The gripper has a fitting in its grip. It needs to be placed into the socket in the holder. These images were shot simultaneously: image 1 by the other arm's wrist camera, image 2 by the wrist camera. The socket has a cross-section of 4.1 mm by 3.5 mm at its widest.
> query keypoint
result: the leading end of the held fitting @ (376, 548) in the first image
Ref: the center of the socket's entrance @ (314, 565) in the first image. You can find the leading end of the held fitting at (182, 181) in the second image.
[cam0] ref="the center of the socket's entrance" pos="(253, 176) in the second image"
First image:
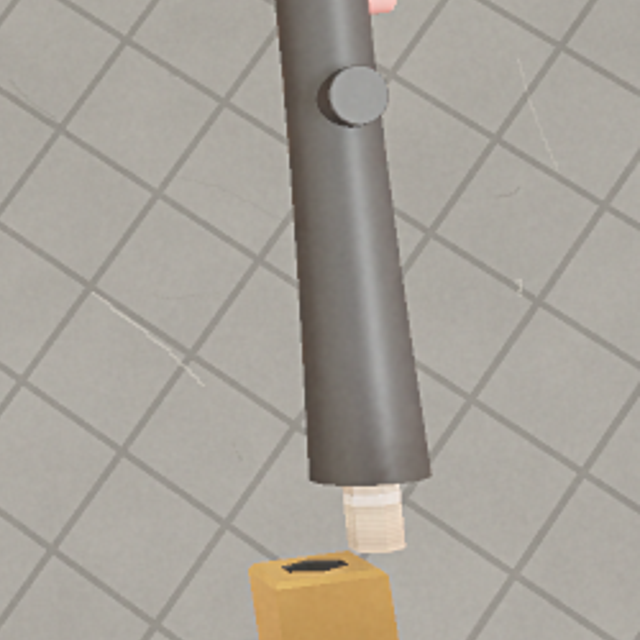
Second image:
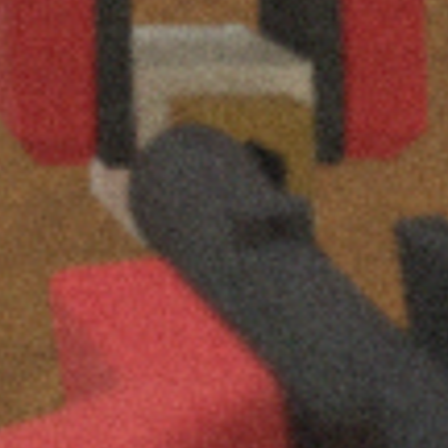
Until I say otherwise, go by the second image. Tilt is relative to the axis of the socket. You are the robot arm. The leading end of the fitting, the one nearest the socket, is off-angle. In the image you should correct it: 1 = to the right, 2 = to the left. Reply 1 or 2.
2

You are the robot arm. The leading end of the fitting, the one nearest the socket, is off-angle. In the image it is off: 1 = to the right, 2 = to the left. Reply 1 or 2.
1

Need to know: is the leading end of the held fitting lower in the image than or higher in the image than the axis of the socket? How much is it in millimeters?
Lower, 0.2 mm

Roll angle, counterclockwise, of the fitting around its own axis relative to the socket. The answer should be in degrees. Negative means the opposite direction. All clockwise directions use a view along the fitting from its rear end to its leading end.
6.1

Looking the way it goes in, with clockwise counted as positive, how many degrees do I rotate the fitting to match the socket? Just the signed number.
+6.1

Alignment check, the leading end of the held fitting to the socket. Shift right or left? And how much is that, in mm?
Right, 4.1 mm

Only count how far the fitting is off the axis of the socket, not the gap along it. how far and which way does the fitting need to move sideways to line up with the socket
4.1 mm right
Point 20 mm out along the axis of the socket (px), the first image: (266, 262)
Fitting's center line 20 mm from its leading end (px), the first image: (345, 242)
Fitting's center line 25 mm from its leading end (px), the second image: (265, 281)
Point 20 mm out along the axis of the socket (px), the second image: (350, 253)
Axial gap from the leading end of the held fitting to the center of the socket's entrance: 0.6 mm
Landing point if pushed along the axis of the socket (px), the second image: (179, 179)
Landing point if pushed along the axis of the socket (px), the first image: (378, 557)
